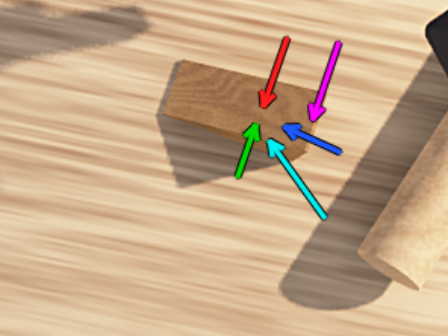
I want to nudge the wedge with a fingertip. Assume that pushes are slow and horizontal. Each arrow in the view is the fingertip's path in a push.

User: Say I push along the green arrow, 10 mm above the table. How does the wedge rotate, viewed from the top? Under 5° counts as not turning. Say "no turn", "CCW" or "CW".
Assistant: no turn
